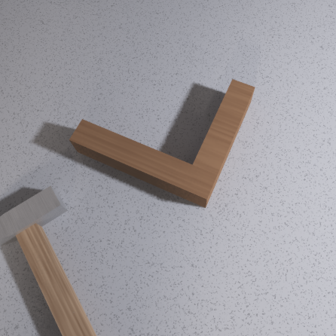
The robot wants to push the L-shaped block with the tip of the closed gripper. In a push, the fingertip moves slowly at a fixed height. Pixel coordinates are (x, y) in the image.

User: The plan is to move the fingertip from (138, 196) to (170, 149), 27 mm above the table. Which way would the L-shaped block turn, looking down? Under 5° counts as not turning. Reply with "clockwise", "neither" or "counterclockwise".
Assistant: neither
